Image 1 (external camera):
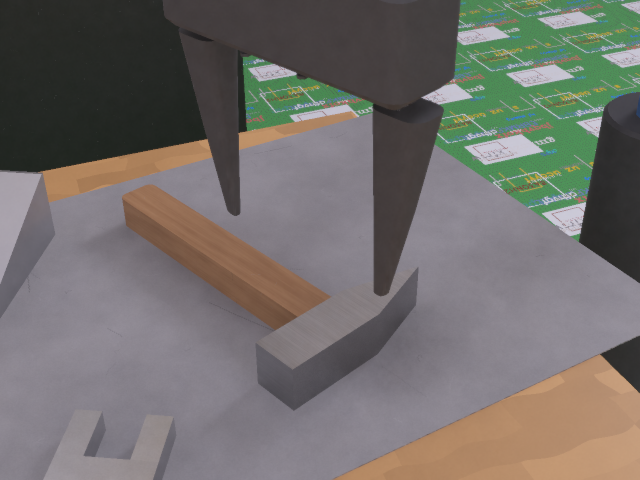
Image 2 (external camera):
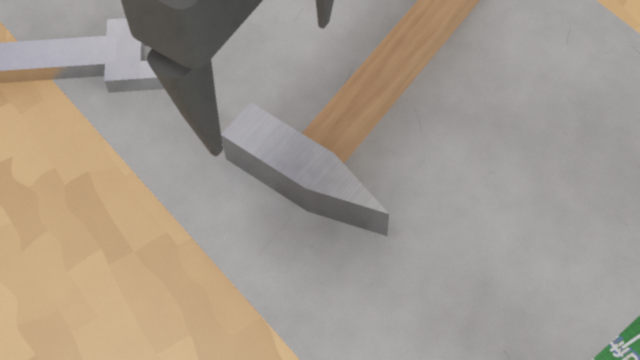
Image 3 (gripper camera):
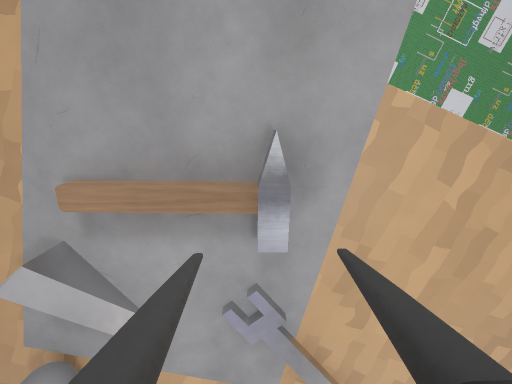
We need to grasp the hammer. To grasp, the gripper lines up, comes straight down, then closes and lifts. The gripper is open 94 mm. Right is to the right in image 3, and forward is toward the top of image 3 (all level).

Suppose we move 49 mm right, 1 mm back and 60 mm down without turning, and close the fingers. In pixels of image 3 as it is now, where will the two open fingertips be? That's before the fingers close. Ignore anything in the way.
(267, 223) and (367, 220)

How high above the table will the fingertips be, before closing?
16 mm

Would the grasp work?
No

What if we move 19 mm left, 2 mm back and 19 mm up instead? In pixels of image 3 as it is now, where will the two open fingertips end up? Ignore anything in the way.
(167, 273) and (316, 268)

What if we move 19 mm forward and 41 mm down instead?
(211, 210) and (322, 207)

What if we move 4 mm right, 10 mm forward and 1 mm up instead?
(207, 243) and (344, 239)

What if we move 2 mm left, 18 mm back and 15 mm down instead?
(205, 266) and (326, 262)
